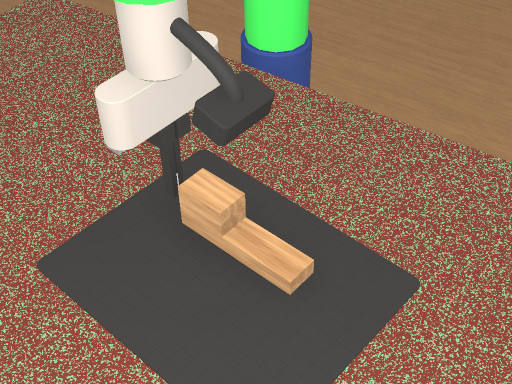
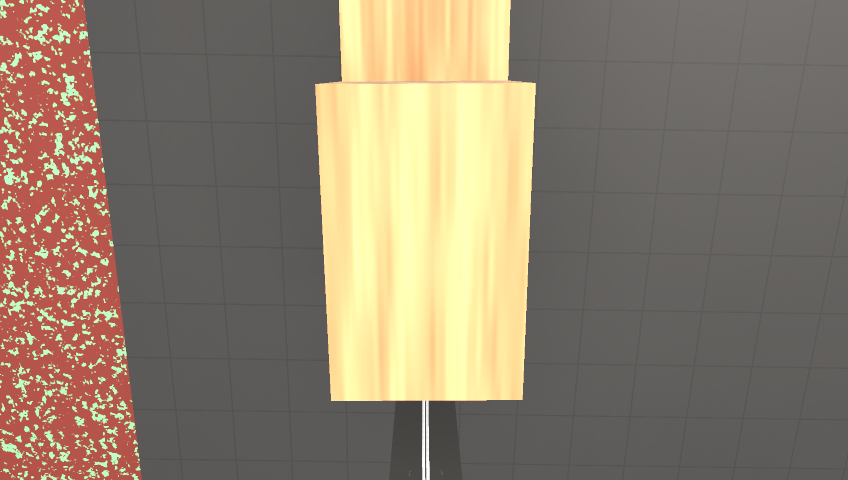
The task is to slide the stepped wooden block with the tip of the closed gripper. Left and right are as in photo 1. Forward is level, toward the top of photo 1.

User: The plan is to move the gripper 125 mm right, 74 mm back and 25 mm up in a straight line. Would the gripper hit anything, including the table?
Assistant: Yes.
